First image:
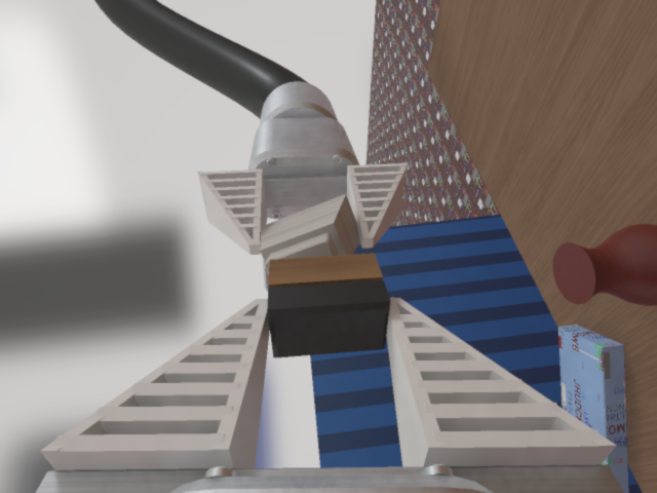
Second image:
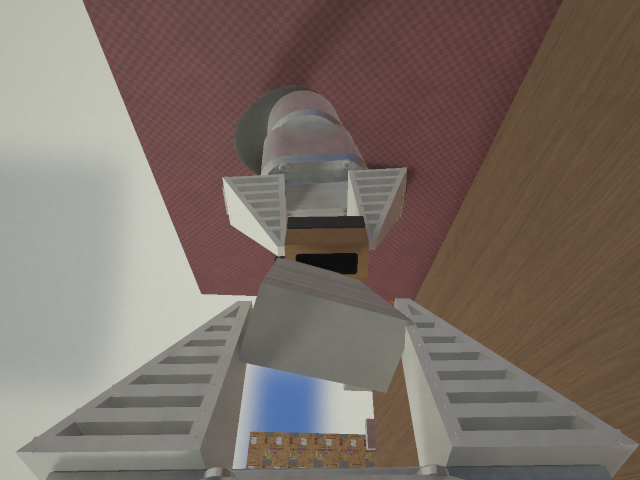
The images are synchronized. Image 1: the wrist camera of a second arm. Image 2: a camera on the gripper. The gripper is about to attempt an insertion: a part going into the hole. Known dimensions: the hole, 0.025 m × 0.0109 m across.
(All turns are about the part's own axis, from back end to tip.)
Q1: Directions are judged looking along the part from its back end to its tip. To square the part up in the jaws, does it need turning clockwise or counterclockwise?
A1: counterclockwise

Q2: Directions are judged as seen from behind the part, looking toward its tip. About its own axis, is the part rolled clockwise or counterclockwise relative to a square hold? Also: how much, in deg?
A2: clockwise, 19°

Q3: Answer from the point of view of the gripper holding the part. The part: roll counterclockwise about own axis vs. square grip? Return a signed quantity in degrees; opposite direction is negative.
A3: -19
